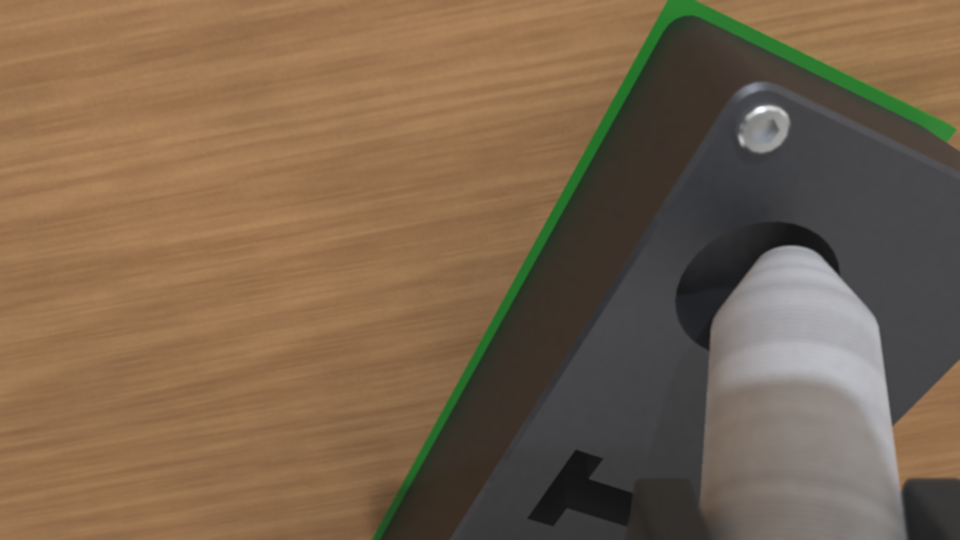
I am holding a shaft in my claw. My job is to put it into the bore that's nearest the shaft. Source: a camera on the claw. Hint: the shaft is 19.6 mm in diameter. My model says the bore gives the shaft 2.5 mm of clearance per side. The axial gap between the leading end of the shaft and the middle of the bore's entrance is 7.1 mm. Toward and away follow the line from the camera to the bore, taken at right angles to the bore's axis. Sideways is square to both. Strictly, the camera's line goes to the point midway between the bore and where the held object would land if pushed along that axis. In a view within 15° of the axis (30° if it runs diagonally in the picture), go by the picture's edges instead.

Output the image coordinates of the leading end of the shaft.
(789, 269)

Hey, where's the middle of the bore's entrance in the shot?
(756, 293)

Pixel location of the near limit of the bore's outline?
(719, 236)

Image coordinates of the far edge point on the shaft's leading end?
(803, 289)

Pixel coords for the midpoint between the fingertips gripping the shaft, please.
(788, 509)

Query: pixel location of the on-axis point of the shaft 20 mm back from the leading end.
(793, 388)

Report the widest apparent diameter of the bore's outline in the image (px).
170

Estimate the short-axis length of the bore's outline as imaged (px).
128

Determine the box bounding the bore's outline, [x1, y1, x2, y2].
[675, 221, 840, 356]

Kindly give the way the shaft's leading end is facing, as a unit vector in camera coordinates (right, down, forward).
[0.26, -0.72, 0.65]

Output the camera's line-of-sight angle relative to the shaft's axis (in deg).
46

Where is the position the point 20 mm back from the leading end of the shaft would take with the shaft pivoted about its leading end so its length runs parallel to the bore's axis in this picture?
(853, 360)

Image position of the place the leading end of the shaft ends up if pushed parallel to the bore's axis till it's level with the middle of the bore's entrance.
(771, 244)

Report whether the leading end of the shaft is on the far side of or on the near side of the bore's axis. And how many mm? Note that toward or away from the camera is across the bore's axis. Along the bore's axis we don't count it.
6.6 mm to the near side

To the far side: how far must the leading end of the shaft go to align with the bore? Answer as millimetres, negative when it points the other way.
6.6

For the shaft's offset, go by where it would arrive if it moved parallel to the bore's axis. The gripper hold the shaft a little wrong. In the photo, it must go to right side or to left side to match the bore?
Left side

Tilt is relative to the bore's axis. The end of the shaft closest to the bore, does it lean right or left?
It leans right.

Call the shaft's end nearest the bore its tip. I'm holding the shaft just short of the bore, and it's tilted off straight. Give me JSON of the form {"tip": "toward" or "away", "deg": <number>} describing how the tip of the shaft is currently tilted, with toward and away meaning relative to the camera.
{"tip": "toward", "deg": 4}
